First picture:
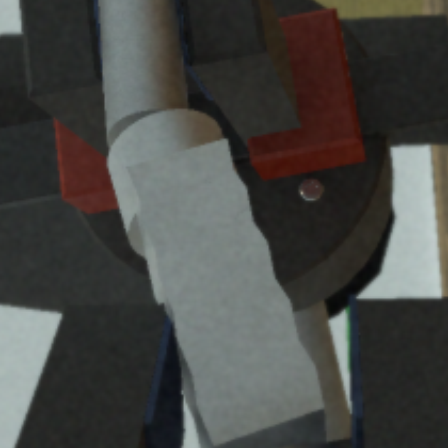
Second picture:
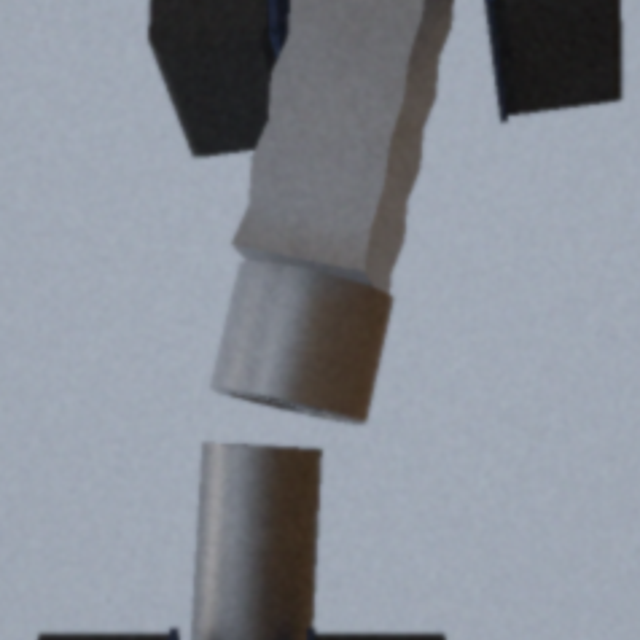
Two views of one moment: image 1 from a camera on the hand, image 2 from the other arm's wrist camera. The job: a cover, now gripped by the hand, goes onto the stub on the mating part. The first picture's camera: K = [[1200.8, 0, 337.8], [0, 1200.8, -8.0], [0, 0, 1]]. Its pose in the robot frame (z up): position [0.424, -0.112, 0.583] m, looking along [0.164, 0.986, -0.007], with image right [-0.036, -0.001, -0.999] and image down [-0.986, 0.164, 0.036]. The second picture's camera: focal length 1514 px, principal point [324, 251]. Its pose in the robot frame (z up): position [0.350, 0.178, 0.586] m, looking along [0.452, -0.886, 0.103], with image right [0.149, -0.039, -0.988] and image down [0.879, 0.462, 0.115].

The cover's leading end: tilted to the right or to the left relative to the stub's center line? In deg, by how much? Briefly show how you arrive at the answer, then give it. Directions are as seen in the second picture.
Leading end at [287, 407]
30 mm back along its center line: [353, 118]
If it were straight, that would be at [303, 109]
The difference has a component of 51.2 px to the right
At about 9.88 px/mm, that's 51.2 / 9.88 = 5.2 mm
Its tail end leans asin(5.2 / 30) = 10° that way, so its leading end points to the left
Final answer: Left, 10°
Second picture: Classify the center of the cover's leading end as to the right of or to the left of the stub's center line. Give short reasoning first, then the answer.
Leading end at [287, 407], stub at [262, 445]
Gap along the axis ≈ 3.8 mm
Pushed straight on, it lands at [285, 446]
Its miss has a component of 23.2 px to the right
Scale that way ≈ 10.23 px/mm
Offset = 23.2 / 10.23 = 2.3 mm
Final answer: Right
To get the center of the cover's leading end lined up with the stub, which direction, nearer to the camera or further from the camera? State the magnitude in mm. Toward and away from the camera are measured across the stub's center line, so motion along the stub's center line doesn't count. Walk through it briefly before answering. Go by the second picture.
The second picture: leading end at [287, 407], stub at [262, 445]
The first picture: leading end at [165, 149], stub at [149, 137]
Let g be the gap along the axis, d the offset away from the second picture's camera, and s the offset to the right in the second picture
s ≈ 2.3 mm
In the second picture it looks 3.8 mm out along the axis: 1.0 g + 0.01 d = 3.8
In the first picture it looks 1.9 mm out along the axis: 0.79 g - 0.6 d - 0.14 s = 1.9
Solving: g = 3.8 mm, d = 1.3 mm
Final answer: Nearer, 1.3 mm
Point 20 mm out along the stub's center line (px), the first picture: [161, 260]
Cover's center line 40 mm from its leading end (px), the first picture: [250, 404]
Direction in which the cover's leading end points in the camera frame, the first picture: [-0.34, -0.63, 0.70]
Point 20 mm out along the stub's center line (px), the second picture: [273, 242]
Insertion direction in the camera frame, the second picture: [-0.05, 0.99, -0.12]
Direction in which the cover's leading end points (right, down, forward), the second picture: [-0.22, 0.96, -0.15]
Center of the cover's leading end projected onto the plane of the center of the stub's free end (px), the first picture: [163, 127]
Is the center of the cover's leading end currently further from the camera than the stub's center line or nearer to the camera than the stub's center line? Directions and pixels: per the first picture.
Nearer
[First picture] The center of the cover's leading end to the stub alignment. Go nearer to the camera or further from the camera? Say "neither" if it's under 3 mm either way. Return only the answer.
neither
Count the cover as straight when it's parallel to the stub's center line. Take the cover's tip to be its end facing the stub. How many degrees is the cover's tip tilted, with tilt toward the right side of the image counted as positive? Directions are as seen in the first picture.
-9°
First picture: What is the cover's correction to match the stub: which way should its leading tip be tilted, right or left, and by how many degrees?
Right, 9 degrees
